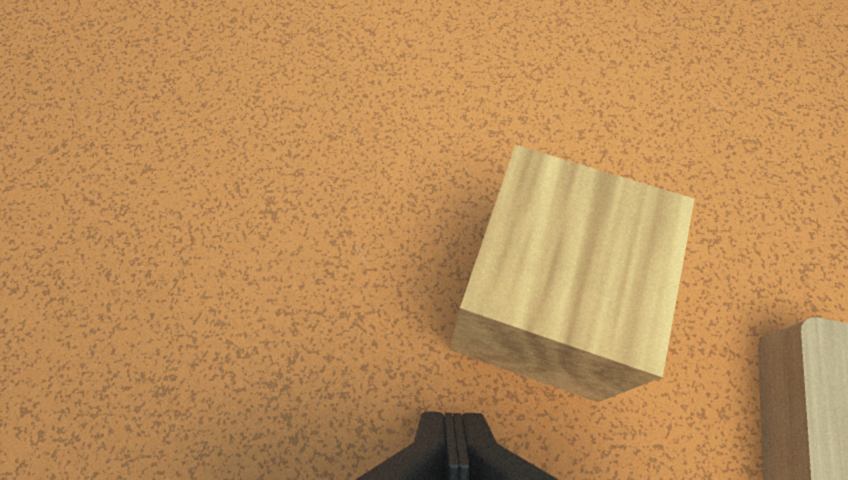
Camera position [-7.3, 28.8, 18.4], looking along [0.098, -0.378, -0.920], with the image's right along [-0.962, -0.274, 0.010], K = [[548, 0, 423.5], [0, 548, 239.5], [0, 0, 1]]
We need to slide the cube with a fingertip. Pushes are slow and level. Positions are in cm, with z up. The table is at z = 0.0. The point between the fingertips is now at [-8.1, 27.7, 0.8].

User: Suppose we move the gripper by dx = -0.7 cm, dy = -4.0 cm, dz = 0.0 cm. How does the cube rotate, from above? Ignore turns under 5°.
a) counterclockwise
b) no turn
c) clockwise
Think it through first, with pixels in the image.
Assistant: The push goes from [451, 442] to [502, 324].
In the image, it goes mostly up.
The center of mass is at [559, 282]. Projected to the push's height, it's at [546, 298].
The push's line passes left of the center of mass.
Pushing up, left of the center of mass, turns it clockwise.
Answer: c
